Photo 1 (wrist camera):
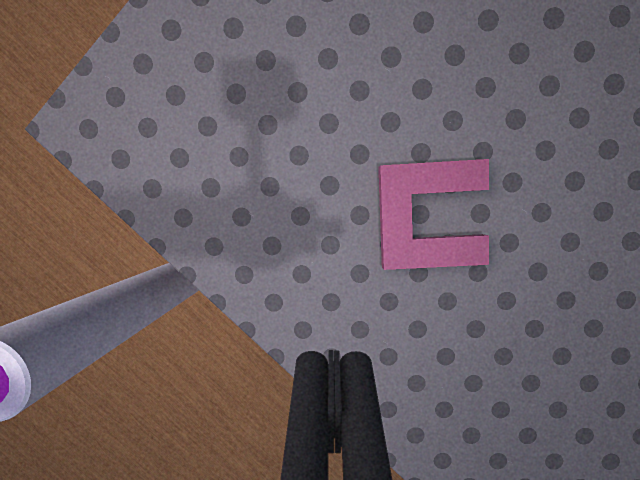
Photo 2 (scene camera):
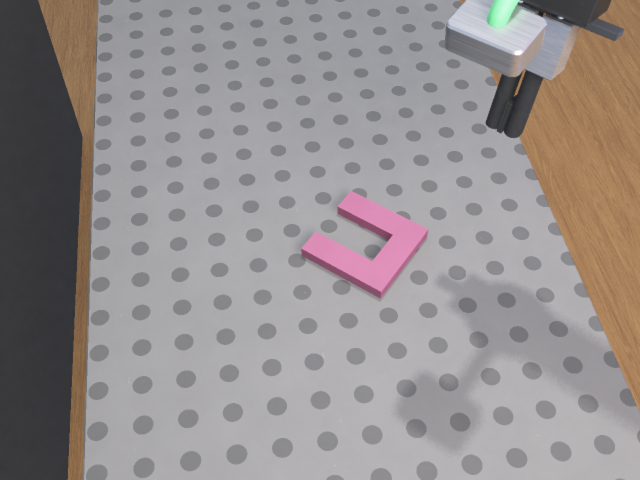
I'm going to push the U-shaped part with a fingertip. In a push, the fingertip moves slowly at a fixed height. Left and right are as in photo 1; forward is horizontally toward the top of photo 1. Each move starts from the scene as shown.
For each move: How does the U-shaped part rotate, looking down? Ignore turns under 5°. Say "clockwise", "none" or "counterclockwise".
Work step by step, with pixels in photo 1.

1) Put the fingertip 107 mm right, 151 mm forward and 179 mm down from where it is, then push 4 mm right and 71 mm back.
Center of mass: [426, 215]
Path: [449, 112] to [450, 191]
Looking along the push, its line passes 23 mm left of the center of mass.
Pushing on the left turns it clockwise.
Answer: clockwise

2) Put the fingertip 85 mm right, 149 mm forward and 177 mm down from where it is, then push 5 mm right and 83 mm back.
Center of mass: [426, 215]
Path: [424, 114] to [426, 206]
The line of the push goes through the center of mass.
That leaves almost no lever to turn it.
Answer: none

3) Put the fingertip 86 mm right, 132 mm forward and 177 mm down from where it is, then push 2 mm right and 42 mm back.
Center of mass: [426, 215]
Path: [425, 133] to [426, 180]
The line of the push goes through the center of mass.
That leaves almost no lever to turn it.
Answer: none

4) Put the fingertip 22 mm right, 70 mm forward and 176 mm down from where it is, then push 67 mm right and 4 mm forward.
Center of mass: [426, 215]
Path: [354, 202] to [426, 198]
Looking along the push, its line passes 16 mm left of the center of mass.
Pushing on the left turns it clockwise.
Answer: clockwise

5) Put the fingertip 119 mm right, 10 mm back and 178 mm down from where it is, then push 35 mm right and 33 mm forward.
Center of mass: [426, 215]
Path: [454, 286] to [493, 252]
Looking along the push, its line passes 70 mm right of the center of mass.
Pushing on the right turns it counterclockwise.
Answer: counterclockwise

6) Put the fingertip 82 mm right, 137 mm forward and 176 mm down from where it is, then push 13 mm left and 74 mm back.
Center of mass: [426, 215]
Path: [422, 127] to [405, 209]
Looking along the push, its line passes 21 mm right of the center of mass.
Pushing on the right turns it counterclockwise.
Answer: counterclockwise

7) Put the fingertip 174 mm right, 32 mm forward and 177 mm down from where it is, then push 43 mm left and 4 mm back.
Center of mass: [426, 215]
Path: [515, 243] to [469, 247]
Looking along the push, its line passes 34 mm left of the center of mass.
Pushing on the left turns it clockwise.
Answer: clockwise

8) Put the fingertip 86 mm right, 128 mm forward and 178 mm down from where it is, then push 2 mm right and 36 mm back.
Center of mass: [426, 215]
Path: [425, 138] to [425, 178]
The line of the push goes through the center of mass.
That leaves almost no lever to turn it.
Answer: none
